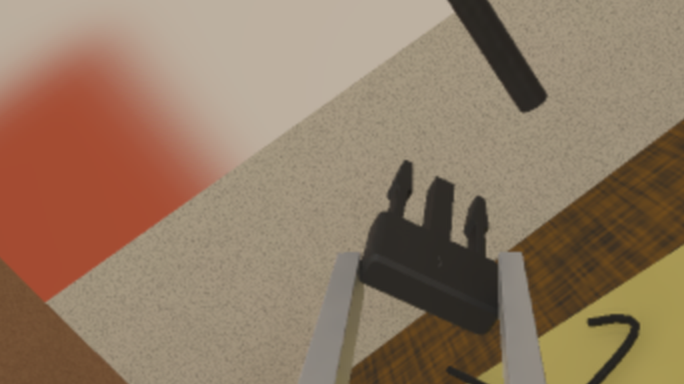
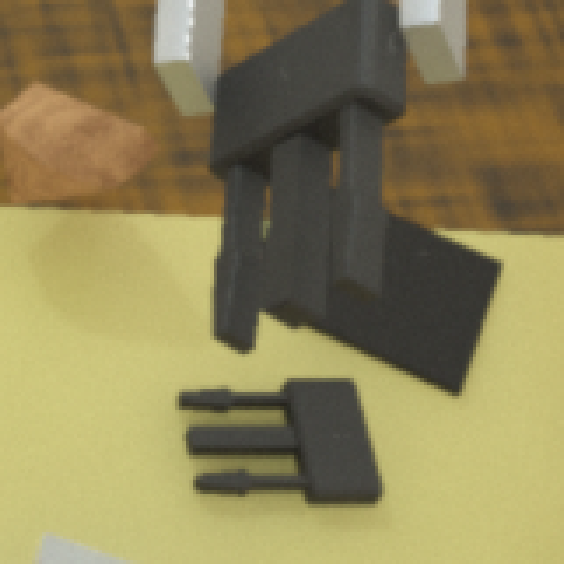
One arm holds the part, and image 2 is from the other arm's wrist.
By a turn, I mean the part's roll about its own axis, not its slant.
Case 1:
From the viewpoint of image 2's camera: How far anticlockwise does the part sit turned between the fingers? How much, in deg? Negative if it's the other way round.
29

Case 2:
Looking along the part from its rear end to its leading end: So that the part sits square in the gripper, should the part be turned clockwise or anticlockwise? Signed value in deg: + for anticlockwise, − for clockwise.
29

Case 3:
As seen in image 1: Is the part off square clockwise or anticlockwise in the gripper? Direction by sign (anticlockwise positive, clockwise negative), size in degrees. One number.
-29

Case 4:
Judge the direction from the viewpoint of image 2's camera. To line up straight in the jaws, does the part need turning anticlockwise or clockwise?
clockwise
